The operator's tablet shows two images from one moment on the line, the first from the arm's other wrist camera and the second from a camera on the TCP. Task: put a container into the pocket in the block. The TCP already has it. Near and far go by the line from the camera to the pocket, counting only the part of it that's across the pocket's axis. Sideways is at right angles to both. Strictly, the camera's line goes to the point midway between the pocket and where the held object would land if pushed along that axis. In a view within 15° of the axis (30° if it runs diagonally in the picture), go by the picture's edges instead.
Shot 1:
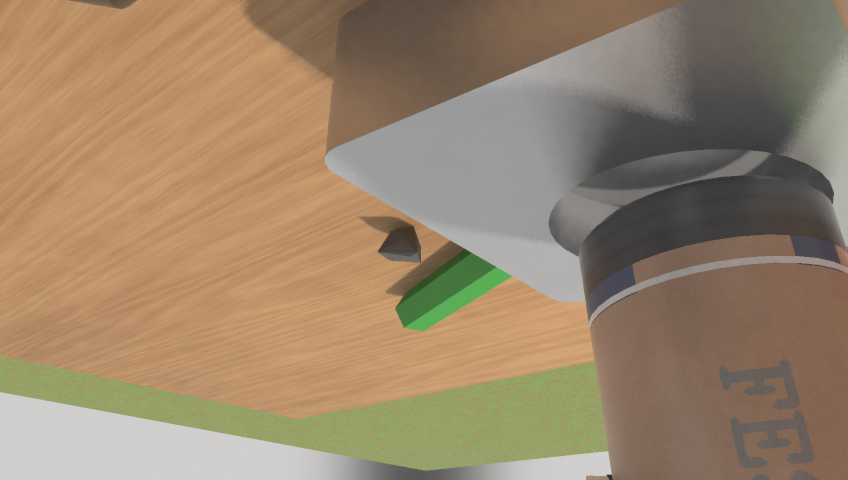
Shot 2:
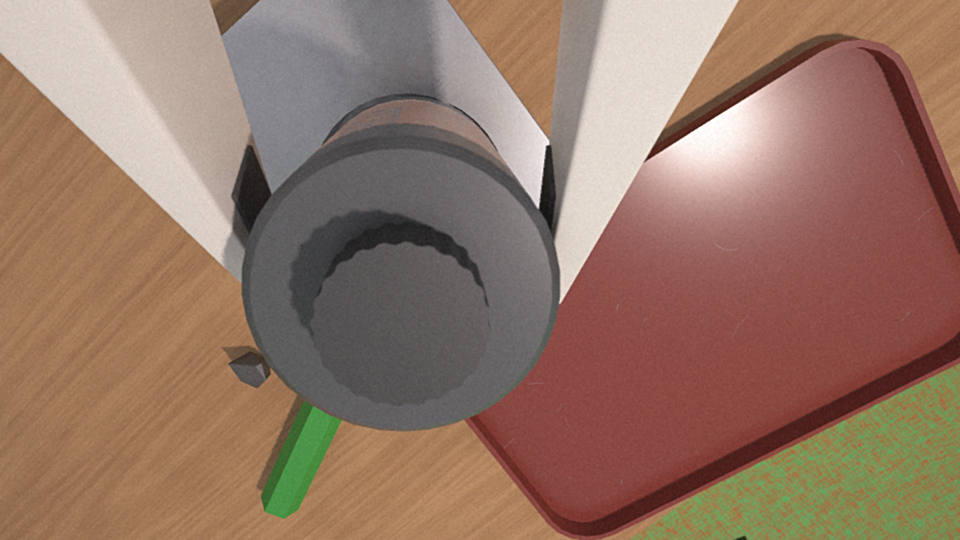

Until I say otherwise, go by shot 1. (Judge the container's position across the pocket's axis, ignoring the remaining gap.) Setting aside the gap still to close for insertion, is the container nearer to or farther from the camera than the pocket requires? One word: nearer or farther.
nearer
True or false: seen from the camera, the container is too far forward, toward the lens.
True
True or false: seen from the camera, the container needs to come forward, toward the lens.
False
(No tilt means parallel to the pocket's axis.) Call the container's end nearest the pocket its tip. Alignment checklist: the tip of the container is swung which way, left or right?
left
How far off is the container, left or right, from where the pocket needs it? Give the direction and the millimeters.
3.0 mm right
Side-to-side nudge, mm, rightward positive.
-3.0 mm
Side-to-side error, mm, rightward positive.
3.0 mm
